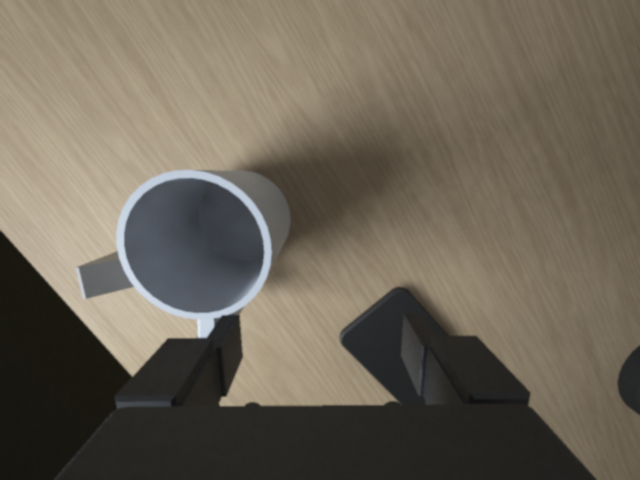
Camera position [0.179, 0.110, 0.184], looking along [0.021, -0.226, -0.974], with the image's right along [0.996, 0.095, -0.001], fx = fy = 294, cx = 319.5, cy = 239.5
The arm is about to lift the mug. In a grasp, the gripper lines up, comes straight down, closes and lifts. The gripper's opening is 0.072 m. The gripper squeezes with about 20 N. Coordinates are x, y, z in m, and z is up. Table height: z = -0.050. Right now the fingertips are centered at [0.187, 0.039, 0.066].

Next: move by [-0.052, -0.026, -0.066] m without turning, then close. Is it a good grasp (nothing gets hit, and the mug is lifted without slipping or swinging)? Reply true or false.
true

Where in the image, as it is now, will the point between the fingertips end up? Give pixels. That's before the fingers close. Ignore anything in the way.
[241, 309]

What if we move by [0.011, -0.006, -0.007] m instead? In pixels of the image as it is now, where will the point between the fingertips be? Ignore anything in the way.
[342, 340]

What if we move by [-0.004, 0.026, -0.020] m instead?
[318, 266]
